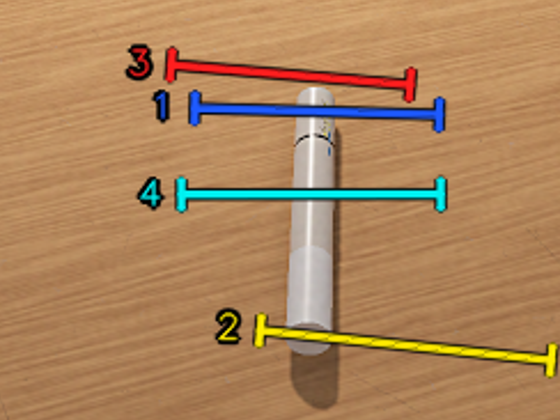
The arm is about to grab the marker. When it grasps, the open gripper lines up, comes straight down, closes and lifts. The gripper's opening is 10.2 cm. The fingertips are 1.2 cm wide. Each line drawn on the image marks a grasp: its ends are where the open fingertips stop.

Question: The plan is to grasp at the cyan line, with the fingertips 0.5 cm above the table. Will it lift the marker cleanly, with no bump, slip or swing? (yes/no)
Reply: yes
